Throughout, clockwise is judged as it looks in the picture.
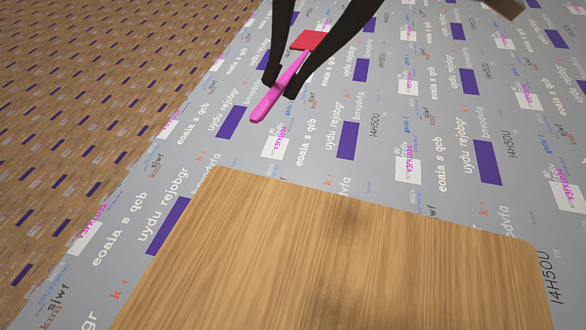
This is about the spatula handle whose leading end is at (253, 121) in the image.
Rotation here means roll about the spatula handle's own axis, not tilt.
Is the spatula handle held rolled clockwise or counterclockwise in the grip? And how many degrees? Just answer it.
25.1° counterclockwise

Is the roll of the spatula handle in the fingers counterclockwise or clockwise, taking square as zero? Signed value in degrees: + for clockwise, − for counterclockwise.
-25.1
